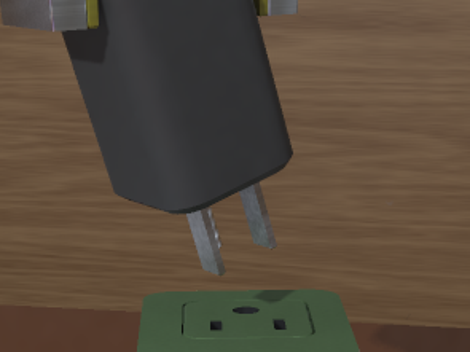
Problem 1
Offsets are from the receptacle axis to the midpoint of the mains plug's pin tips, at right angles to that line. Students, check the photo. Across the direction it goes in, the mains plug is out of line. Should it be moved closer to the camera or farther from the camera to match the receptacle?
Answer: Closer
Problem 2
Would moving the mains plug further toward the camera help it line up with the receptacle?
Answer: Yes
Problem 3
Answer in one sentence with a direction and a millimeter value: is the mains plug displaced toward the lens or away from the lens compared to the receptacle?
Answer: It is displaced 3.0 mm away from the lens.
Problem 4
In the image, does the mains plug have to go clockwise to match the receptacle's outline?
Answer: Yes.
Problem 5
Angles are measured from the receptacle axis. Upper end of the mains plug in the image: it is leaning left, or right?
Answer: left
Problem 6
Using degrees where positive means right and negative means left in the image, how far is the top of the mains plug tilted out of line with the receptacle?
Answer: -15°
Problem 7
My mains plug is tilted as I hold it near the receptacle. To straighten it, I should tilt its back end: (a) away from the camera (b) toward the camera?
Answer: a
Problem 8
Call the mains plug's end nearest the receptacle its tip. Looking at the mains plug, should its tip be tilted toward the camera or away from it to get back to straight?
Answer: toward
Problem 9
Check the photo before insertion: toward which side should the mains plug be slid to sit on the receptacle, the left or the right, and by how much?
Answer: The right, 3.9 mm
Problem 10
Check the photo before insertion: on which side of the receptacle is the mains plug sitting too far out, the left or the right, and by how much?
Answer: The left, 3.9 mm
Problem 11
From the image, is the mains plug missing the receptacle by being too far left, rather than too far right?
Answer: Yes
